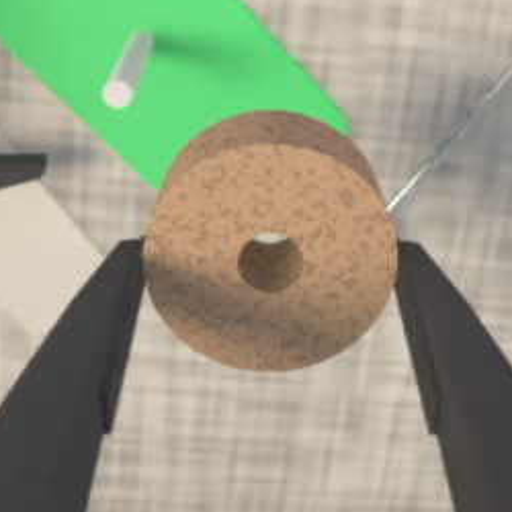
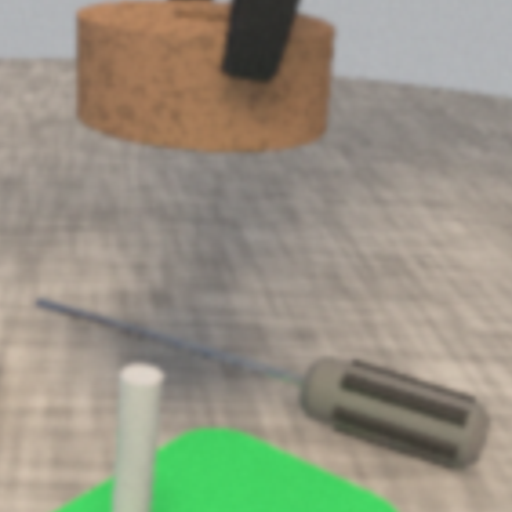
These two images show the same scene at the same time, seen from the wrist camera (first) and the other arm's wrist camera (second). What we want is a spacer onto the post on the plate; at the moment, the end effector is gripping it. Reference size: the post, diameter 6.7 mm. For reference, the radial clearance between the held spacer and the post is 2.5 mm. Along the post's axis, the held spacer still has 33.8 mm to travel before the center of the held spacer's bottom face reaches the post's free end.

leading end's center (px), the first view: (269, 216)
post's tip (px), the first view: (117, 94)
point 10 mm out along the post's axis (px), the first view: (110, 109)
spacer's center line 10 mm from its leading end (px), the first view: (270, 240)
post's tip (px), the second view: (141, 374)
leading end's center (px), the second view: (201, 117)
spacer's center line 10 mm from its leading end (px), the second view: (204, 63)
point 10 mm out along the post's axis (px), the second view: (145, 317)
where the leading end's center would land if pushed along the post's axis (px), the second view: (187, 289)
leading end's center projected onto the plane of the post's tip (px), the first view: (265, 149)
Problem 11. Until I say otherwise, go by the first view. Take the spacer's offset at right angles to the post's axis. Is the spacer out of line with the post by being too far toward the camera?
No
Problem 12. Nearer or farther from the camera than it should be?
farther
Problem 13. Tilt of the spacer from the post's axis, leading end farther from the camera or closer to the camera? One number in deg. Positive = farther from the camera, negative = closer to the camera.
1
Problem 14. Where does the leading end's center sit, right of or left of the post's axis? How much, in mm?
36 mm right
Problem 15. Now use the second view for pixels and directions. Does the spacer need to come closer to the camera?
Yes.
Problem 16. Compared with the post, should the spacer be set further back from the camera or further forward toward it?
Further forward
